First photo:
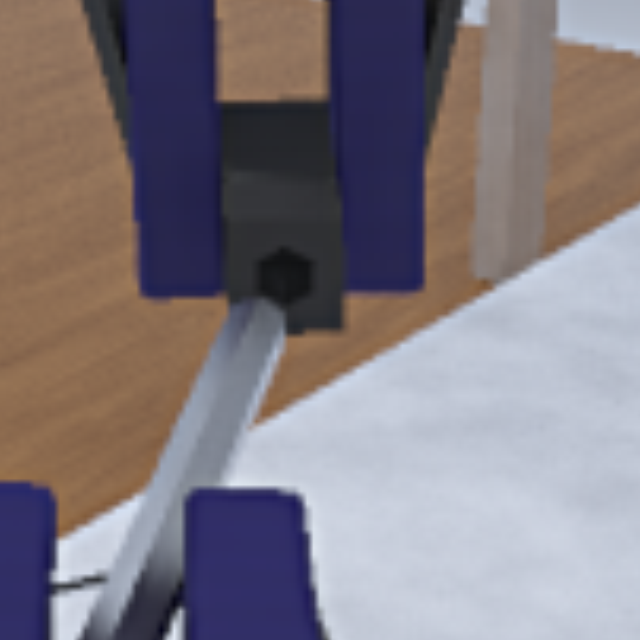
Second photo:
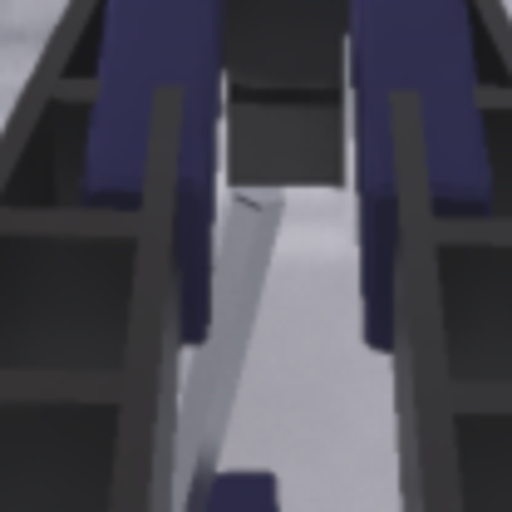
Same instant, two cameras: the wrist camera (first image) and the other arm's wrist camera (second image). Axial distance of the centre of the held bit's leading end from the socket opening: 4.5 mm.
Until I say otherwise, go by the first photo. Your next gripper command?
Tilt the held bit's tail end 13 degrees to the right, pivoting on its tip. Roll it 6 degrees anticlockwise, as seen from its tail end. Shift the held bit 2.1 mm to the right and 1.2 mm nearer to the camera. Then push it straight in.
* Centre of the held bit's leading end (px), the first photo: (258, 323)
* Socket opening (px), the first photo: (284, 277)
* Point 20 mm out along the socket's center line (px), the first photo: (296, 420)
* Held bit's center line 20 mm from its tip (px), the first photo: (194, 472)
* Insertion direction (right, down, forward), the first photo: [0.06, -0.29, 0.95]
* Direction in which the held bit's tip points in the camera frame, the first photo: [0.27, -0.29, 0.92]
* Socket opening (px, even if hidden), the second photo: (286, 144)
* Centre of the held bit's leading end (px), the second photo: (258, 186)
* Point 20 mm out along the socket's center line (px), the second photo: (286, 382)
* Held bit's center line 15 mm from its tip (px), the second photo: (214, 358)
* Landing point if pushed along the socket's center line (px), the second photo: (257, 132)
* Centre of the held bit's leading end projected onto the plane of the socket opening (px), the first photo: (256, 294)
